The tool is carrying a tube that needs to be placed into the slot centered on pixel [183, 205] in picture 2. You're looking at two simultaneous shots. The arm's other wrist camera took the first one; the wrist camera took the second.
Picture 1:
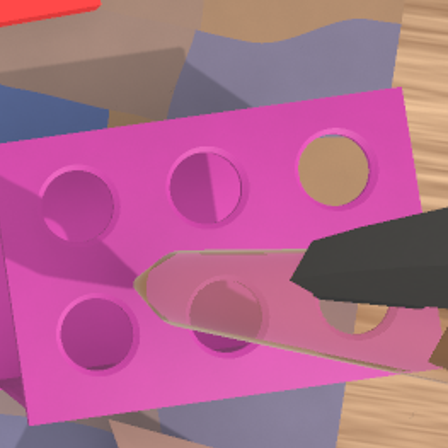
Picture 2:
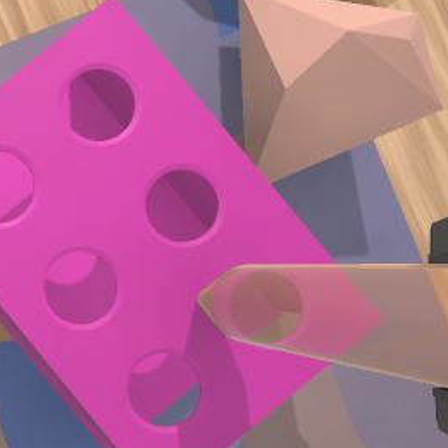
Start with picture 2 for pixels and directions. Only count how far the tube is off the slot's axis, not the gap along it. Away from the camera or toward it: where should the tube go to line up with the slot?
Toward it
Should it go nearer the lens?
Yes
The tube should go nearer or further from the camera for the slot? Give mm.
Nearer, 5 mm.
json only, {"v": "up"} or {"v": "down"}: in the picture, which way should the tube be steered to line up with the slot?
{"v": "up"}
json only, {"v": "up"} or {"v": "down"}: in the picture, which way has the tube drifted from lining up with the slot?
{"v": "down"}
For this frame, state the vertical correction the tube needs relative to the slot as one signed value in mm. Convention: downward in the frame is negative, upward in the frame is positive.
+34 mm
